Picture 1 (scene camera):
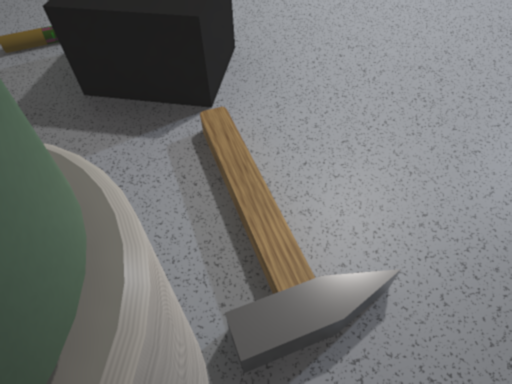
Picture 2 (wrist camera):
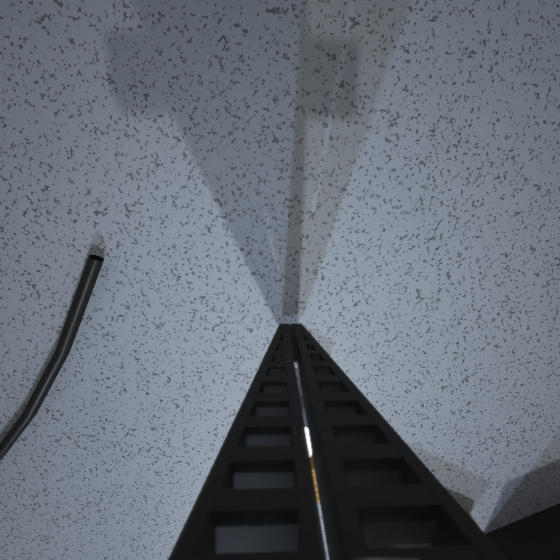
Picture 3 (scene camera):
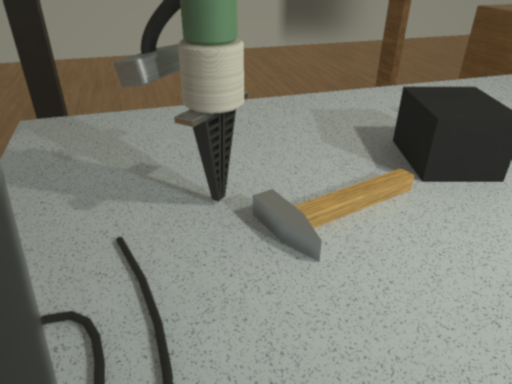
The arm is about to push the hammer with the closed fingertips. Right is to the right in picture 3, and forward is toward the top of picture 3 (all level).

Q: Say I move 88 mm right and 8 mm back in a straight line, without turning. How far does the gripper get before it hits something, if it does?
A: About 49 mm
